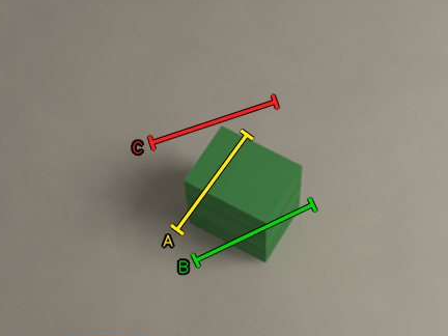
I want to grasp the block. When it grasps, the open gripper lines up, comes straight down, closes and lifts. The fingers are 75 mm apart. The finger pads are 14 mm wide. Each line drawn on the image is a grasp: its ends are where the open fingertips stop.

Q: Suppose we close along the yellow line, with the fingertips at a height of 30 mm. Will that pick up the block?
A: Yes
